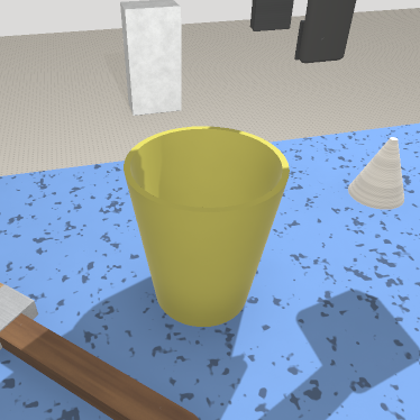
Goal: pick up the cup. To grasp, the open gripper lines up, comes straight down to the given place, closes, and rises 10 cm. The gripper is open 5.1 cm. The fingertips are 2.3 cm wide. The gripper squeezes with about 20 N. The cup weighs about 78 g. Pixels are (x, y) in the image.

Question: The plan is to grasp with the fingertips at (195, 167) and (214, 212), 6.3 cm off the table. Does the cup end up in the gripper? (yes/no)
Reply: yes
